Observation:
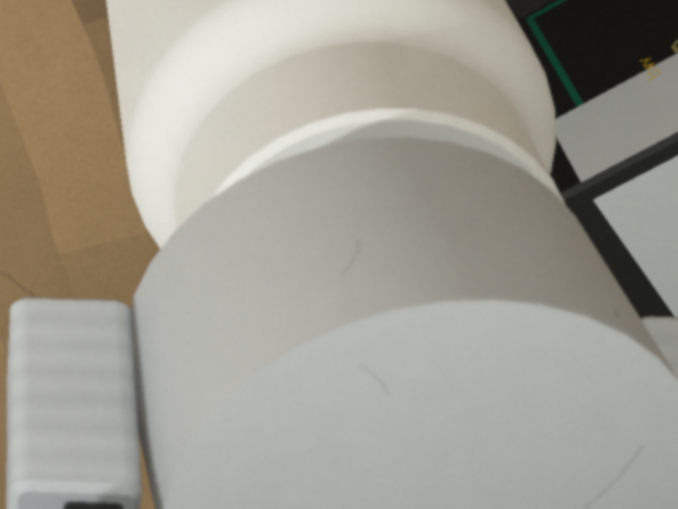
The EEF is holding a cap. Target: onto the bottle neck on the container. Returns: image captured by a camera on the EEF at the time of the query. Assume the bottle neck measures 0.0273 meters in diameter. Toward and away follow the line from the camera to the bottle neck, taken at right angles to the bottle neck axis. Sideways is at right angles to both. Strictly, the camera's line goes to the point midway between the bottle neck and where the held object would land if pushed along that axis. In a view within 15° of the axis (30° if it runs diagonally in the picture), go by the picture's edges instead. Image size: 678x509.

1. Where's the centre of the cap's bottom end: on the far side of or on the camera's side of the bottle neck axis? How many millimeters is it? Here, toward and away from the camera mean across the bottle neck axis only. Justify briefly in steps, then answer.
Leading end at (359, 332), bottle neck at (379, 274)
Gap along the axis ≈ 3.3 mm
Pushed straight on, it lands at (350, 301)
Its miss has a component of 19.0 px away from the camera
Scale that way ≈ 11.16 px/mm
Offset = 19.0 / 11.16 = 1.7 mm
=> far side, 1.7 mm

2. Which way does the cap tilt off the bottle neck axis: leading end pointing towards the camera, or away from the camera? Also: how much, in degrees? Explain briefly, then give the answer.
Leading end at (359, 332)
10 mm back along its center line: (401, 435)
If it were straight, that would be at (390, 433)
The difference has a component of 5.3 px away from the camera
At about 11.8 px/mm, that's 5.3 / 11.8 = 0.4 mm
Its tail end leans asin(0.4 / 10) = 2° that way, so its leading end points towards the camera
=> towards, 2°

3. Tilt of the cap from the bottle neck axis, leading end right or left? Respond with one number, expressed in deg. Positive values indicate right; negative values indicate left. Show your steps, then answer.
Leading end at (359, 332)
10 mm back along its center line: (401, 435)
If it were straight, that would be at (390, 433)
The difference has a component of 10.4 px right
At about 15.71 px/mm, that's 10.4 / 15.71 = 0.7 mm
Its tail end leans asin(0.7 / 10) = 4° that way, so its leading end points left
=> -4

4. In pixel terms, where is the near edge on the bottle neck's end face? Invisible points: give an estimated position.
(334, 128)
